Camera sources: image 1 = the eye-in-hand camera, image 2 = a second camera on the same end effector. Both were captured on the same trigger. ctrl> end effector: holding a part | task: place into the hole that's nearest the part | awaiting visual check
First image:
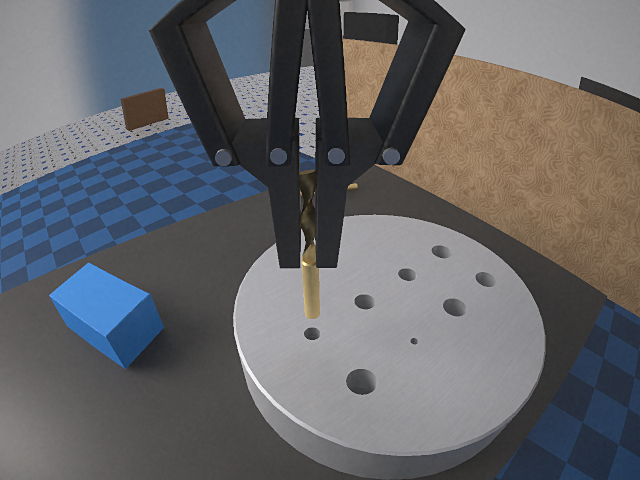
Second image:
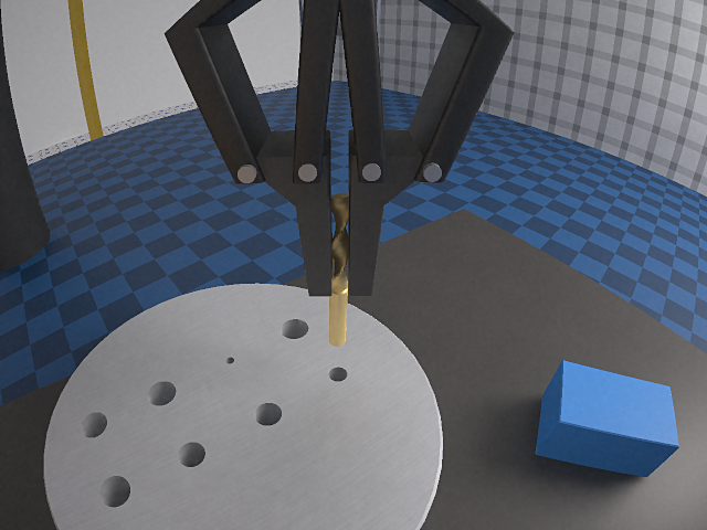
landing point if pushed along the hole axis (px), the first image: [312, 339]
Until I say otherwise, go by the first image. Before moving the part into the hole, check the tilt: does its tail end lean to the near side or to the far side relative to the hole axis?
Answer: far side
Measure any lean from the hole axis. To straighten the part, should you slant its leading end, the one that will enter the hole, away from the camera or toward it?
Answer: away
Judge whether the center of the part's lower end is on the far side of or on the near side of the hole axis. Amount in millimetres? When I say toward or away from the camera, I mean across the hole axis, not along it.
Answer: 3.2 mm to the near side
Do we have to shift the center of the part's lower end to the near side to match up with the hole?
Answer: no
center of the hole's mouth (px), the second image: [338, 374]
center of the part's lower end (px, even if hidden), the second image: [337, 341]
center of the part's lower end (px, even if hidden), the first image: [312, 314]
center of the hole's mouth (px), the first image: [312, 333]
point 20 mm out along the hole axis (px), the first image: [312, 303]
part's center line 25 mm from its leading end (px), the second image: [338, 294]
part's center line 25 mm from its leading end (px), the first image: [310, 267]
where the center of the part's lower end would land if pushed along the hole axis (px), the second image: [337, 368]
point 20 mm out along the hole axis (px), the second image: [337, 341]
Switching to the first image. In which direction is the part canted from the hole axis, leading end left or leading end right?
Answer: right
